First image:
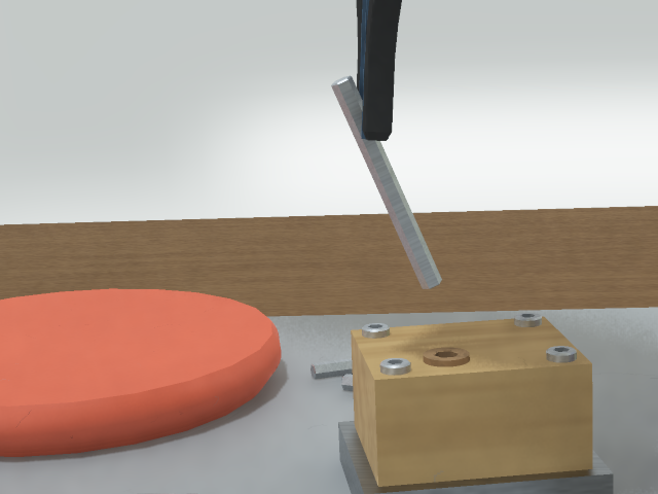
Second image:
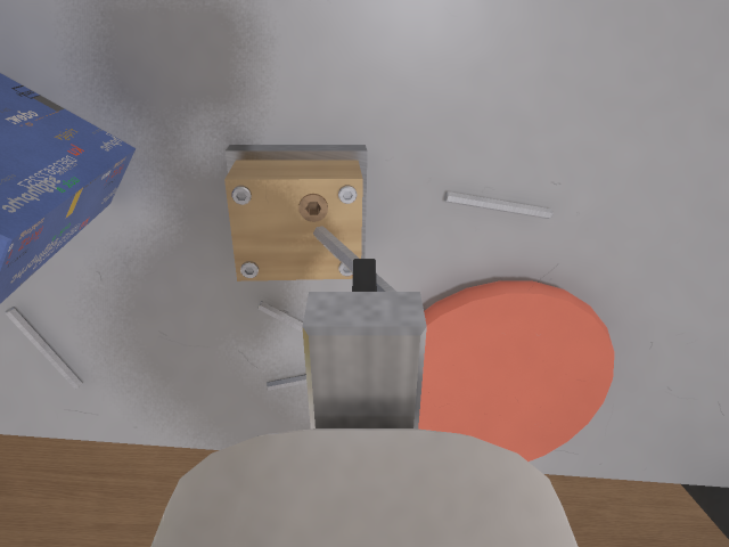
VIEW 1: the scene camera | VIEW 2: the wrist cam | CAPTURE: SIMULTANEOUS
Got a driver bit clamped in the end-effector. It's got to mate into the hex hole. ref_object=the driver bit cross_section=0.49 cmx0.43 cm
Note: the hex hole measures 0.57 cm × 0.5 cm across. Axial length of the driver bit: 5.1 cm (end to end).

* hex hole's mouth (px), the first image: [446, 353]
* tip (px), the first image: [432, 285]
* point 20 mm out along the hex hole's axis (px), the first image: [444, 267]
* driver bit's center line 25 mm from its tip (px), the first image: [388, 186]
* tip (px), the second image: [319, 232]
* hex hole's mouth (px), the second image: [313, 208]
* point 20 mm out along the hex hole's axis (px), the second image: [312, 230]
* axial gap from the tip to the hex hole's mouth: 16 mm
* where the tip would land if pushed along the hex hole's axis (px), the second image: [319, 215]
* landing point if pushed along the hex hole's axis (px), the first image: [434, 351]
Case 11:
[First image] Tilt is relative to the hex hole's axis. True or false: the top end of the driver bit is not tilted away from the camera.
True
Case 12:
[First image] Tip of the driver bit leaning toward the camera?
No
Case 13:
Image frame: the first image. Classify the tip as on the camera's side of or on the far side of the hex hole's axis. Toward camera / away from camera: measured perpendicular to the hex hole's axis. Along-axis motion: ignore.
far side
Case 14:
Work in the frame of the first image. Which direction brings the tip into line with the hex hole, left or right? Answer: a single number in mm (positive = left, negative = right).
-3
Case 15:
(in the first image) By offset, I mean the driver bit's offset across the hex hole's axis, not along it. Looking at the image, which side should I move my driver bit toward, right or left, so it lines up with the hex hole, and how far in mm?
Right, 3 mm
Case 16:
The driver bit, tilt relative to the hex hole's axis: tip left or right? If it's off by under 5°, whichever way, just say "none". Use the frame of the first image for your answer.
right
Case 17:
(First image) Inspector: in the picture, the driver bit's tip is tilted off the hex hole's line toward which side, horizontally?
Right
